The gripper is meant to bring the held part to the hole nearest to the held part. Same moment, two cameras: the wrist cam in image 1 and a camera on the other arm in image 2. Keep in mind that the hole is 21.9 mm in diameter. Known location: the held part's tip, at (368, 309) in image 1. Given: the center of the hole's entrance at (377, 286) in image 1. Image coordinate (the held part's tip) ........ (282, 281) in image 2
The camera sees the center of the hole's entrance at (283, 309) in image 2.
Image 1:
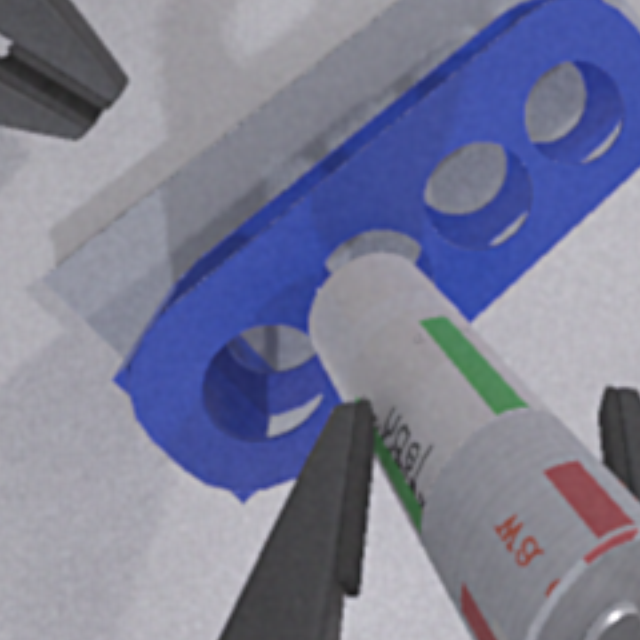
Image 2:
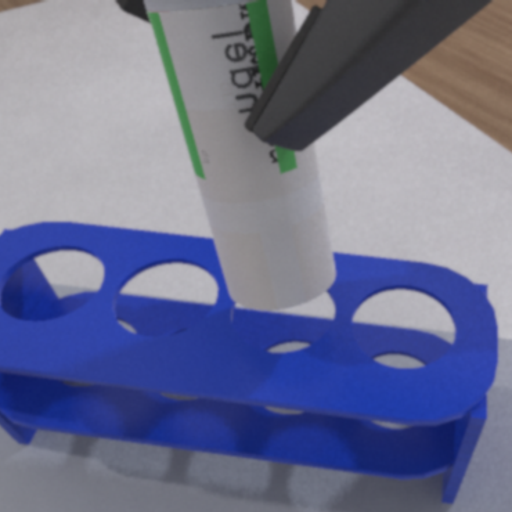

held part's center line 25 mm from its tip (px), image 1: (424, 385)
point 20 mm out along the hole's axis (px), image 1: (381, 331)
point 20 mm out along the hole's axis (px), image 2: (273, 241)
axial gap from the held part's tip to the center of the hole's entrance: 10.7 mm
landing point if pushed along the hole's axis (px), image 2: (287, 315)
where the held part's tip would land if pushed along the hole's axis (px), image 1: (367, 286)

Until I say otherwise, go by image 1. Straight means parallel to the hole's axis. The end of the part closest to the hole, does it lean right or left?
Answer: It leans left.

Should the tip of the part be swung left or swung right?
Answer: It should be swung right.

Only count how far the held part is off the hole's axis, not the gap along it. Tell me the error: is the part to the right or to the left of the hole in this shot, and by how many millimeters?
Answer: To the left, 1.8 millimeters

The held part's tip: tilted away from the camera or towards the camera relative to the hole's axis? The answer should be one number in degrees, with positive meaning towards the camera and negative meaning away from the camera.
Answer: 8

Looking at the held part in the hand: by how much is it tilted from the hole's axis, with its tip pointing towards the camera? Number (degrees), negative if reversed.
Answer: 8

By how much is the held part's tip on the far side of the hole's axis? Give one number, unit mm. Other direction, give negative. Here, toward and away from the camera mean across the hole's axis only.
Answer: -0.4

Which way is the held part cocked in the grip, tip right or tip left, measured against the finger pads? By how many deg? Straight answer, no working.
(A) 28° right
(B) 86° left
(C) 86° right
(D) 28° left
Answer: D

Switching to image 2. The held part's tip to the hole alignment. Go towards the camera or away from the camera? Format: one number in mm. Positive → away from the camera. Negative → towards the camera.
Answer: 1.6
